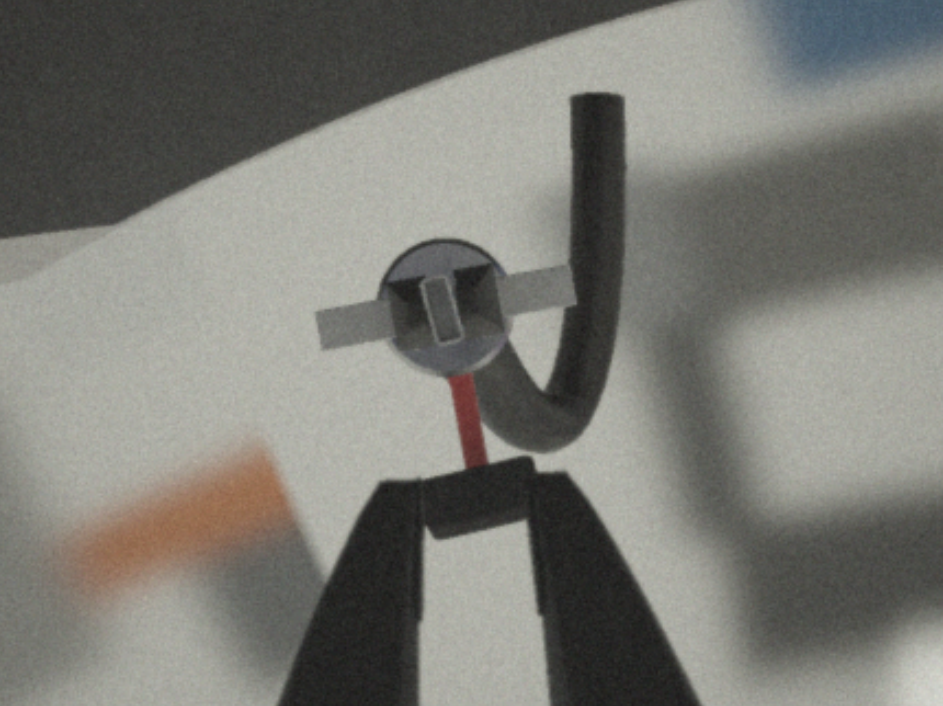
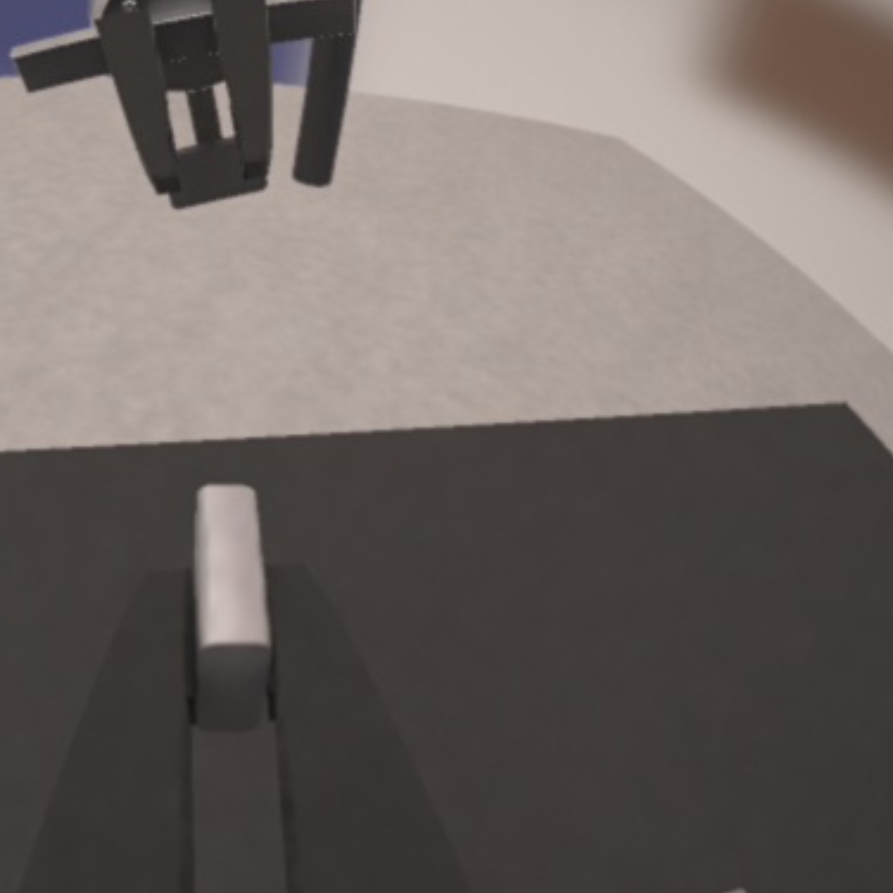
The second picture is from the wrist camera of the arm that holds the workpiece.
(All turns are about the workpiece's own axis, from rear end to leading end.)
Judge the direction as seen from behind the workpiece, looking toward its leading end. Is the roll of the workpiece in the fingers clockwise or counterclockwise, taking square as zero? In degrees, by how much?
clockwise, 5 degrees
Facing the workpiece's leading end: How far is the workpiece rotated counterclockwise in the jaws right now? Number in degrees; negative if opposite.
5
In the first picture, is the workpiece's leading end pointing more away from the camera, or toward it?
toward
